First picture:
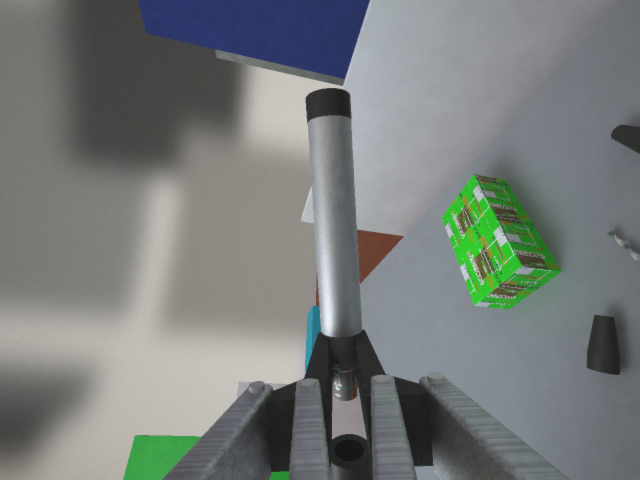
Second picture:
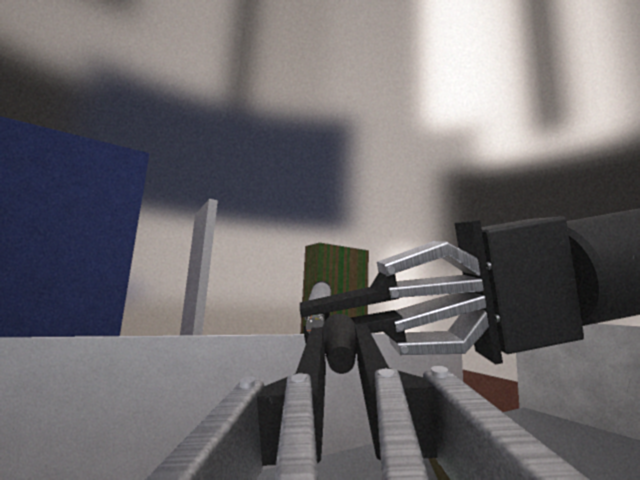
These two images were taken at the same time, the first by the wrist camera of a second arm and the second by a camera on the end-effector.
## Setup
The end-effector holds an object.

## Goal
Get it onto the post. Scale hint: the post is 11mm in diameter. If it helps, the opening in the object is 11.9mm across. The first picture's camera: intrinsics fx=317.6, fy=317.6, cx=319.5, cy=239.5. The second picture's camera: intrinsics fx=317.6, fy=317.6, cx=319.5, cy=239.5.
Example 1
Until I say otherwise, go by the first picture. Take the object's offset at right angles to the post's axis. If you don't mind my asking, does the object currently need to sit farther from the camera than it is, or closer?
farther
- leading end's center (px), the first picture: x=349, y=449
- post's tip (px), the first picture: x=345, y=393
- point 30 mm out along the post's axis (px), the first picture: x=349, y=455
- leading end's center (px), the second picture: x=339, y=330
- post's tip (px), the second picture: x=314, y=326
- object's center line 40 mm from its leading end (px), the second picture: x=341, y=358
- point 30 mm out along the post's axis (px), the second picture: x=311, y=343
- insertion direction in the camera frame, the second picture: [0.04, -0.02, 1.00]
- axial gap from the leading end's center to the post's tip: 15 mm
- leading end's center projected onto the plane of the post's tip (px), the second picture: x=338, y=323
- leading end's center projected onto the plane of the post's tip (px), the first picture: x=347, y=414
